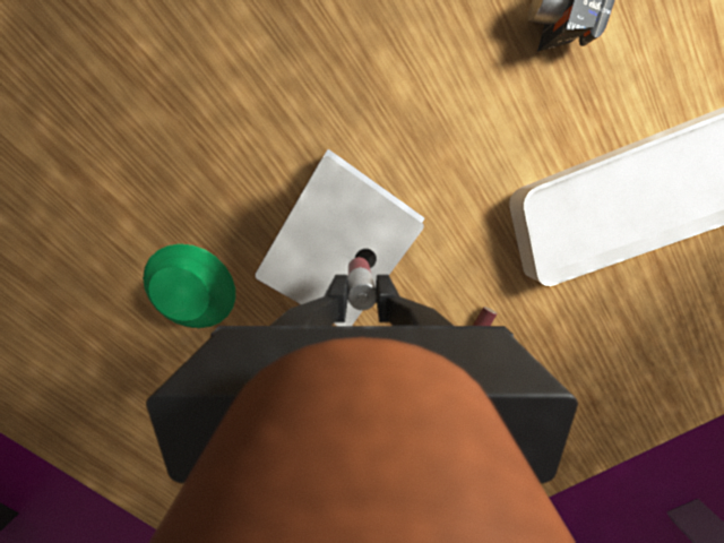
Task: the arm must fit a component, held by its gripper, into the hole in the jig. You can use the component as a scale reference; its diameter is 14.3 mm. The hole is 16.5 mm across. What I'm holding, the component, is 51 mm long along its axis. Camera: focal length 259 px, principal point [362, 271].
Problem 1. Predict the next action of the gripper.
Swing the component's rear end 2° to the left, pivoting on its tip. Move the component 5 mm to the right. Then guide it straight in.
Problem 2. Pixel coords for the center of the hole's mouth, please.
[365, 259]
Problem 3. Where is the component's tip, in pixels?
[358, 267]
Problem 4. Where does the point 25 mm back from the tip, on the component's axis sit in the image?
[360, 280]
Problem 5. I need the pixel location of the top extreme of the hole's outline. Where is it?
[365, 248]
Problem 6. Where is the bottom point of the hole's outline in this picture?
[365, 269]
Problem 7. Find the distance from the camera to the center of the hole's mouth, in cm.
19.3 cm
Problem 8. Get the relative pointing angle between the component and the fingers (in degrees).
3
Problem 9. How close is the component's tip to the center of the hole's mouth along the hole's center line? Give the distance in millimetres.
Hard to tell from nearly end-on: probably 14 to 35 mm. A side view would help.
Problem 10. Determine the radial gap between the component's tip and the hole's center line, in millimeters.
5
